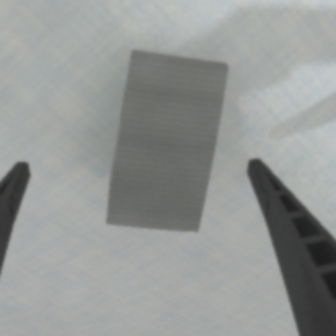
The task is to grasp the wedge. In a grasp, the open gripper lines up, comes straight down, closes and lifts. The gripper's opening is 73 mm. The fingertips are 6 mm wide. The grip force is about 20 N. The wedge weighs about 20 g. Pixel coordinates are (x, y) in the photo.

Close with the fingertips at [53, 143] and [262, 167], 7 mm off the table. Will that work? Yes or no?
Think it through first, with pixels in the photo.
Way in: clear.
The fingers overlap it by 10 mm from their tips.
Width at the pads: 30 mm
Once gripped, the pads press on it head-on.
Weight: about 20 g
Center of mass: [161, 157], 1 mm horizontally from the middle of where it's gripped
The pads can hold that.
Answer: Yes
